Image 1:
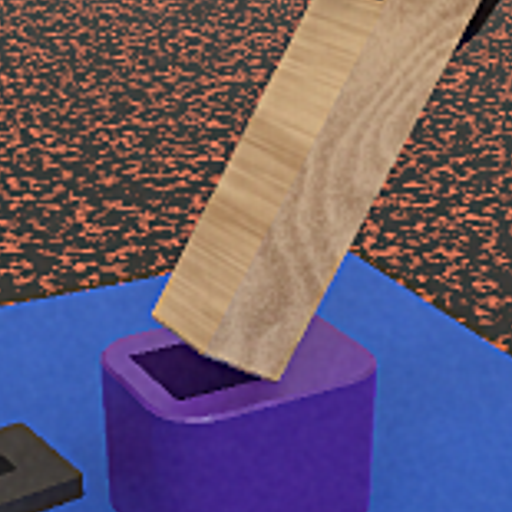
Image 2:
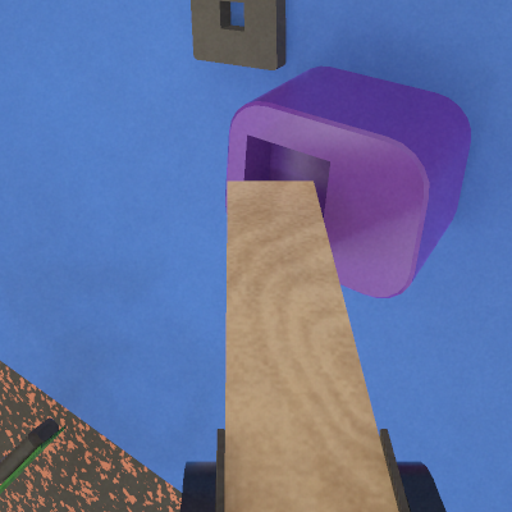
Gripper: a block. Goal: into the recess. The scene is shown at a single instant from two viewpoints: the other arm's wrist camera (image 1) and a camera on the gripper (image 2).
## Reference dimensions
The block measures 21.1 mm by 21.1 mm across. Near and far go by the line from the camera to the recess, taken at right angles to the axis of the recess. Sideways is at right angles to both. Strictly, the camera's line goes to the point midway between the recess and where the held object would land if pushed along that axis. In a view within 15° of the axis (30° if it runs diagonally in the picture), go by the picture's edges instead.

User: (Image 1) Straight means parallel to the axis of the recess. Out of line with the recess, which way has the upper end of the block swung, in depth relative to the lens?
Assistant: Away from the lens
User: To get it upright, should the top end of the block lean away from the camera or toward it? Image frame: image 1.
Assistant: toward
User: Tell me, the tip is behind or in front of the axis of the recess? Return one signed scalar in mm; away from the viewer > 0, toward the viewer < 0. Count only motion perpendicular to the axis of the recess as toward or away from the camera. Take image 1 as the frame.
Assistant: -5
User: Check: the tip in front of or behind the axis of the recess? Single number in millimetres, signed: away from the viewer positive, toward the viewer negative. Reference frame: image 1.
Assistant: -5
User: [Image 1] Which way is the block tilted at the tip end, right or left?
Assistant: Left
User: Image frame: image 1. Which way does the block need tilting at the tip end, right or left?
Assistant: Right
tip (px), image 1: [212, 351]
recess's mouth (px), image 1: [202, 365]
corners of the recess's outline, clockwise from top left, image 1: [128, 356], [224, 332], [278, 374], [177, 401]
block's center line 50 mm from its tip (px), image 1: [325, 134]
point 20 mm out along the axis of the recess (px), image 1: [200, 278]
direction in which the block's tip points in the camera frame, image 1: [-0.47, 0.87, 0.15]
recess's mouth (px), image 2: [283, 189]
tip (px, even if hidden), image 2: [269, 217]
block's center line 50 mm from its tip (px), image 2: [285, 360]
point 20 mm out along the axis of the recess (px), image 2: [241, 223]
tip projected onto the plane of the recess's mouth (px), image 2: [280, 207]
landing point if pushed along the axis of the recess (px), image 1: [213, 375]
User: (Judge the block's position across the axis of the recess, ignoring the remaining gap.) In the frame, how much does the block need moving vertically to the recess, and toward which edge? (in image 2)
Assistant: 3 mm, toward the top edge
